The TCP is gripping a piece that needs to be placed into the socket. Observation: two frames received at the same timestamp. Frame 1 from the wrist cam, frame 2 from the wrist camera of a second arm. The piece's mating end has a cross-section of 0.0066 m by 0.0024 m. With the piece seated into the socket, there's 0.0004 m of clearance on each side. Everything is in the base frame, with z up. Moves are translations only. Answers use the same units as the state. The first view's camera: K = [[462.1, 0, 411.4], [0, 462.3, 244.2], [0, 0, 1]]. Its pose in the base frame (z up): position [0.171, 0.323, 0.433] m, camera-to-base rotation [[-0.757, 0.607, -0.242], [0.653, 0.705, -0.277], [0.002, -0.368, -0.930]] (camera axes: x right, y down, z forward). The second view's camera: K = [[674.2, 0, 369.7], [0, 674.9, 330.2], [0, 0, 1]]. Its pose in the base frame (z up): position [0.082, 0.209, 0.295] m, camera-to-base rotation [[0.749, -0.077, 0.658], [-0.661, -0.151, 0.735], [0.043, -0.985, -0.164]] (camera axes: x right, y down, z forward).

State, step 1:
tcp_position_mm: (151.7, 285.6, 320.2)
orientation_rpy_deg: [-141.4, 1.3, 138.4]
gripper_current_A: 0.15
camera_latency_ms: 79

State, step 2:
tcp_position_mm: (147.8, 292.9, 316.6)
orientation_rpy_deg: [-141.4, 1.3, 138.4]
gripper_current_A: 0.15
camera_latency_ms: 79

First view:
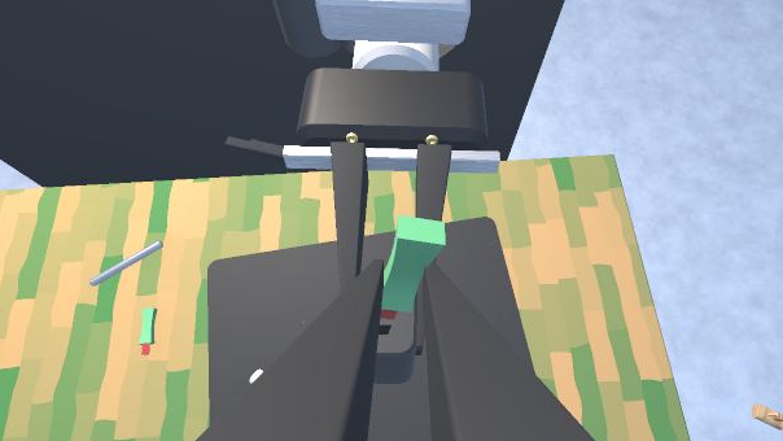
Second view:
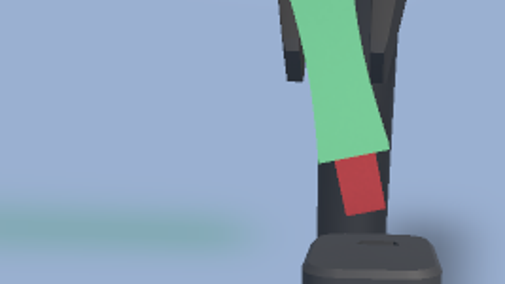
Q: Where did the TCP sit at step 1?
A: (151.7, 285.6, 320.2)
